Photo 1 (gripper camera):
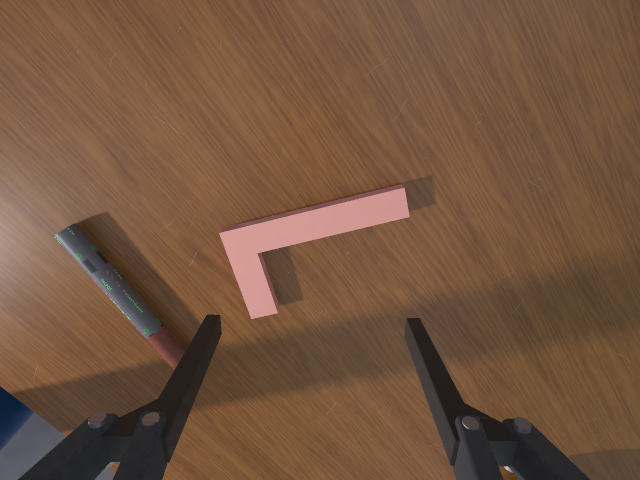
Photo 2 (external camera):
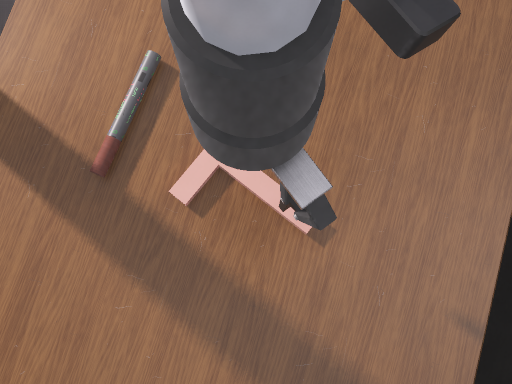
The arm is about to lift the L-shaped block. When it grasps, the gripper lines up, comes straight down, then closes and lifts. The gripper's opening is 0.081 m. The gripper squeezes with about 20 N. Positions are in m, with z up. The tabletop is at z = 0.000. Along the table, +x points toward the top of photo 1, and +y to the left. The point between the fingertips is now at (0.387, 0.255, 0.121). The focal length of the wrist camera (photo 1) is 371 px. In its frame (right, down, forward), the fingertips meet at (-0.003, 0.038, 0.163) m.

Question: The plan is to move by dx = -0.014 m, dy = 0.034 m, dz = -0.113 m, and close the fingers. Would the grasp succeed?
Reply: Yes

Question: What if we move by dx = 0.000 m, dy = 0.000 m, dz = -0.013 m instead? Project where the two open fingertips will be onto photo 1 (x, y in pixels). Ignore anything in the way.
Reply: (227, 308) and (399, 311)

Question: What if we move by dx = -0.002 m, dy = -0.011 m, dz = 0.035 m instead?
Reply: (229, 385) and (458, 388)

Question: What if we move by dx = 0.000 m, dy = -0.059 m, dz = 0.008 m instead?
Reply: (357, 335) and (549, 338)
